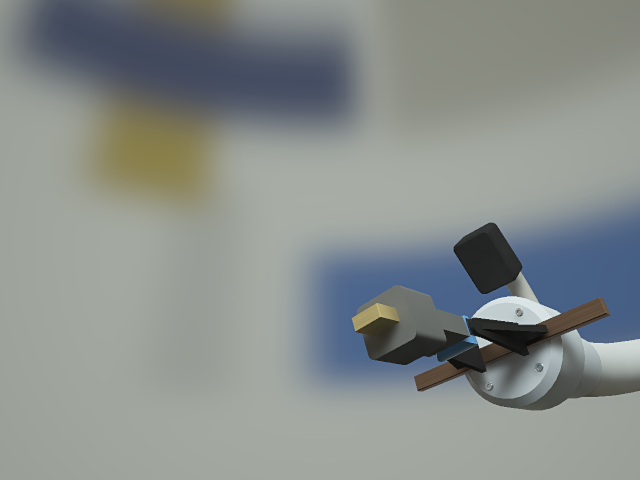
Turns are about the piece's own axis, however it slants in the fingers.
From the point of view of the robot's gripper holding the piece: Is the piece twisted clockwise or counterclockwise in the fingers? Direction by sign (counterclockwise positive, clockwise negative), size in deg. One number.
-3

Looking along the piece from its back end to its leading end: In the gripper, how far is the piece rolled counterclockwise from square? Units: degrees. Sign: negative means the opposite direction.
-3

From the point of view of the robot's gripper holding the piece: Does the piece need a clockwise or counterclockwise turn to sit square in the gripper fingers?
counterclockwise
